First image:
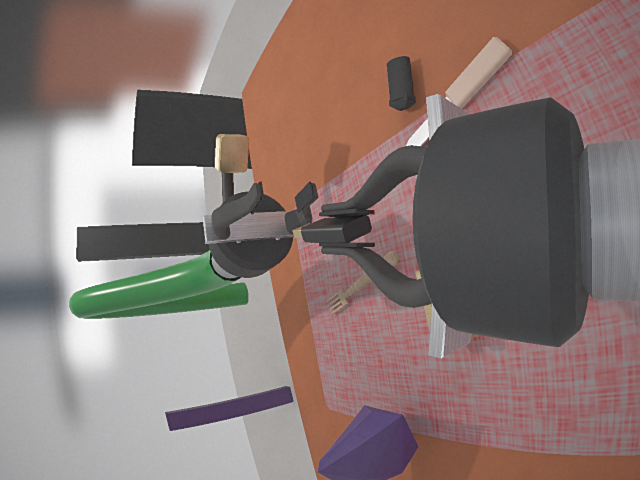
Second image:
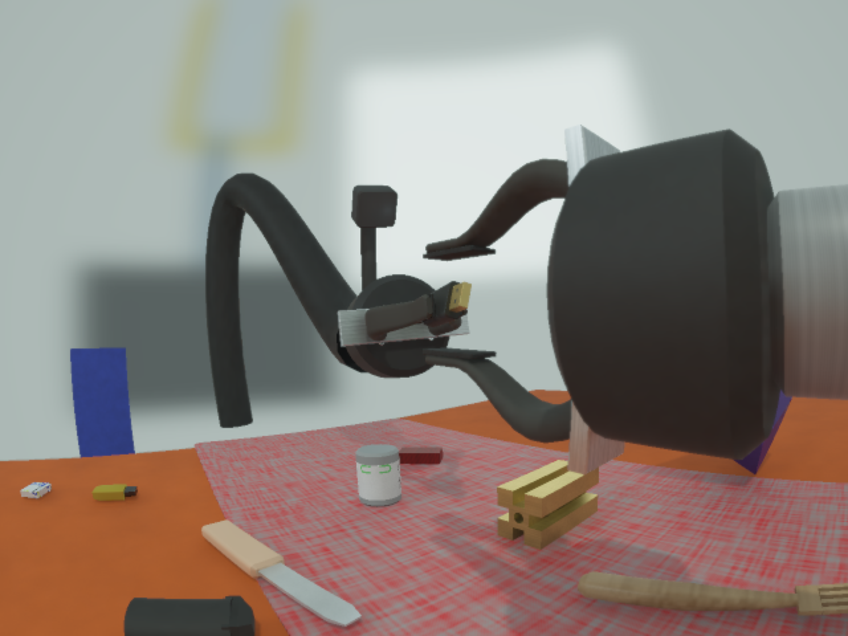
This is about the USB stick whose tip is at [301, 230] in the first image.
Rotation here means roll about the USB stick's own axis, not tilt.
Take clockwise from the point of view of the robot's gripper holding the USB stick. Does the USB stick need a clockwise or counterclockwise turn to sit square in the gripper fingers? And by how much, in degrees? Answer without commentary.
Clockwise, 20°

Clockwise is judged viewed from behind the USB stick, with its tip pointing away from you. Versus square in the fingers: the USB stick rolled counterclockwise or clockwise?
Counterclockwise

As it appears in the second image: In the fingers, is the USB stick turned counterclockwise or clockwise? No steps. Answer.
Clockwise
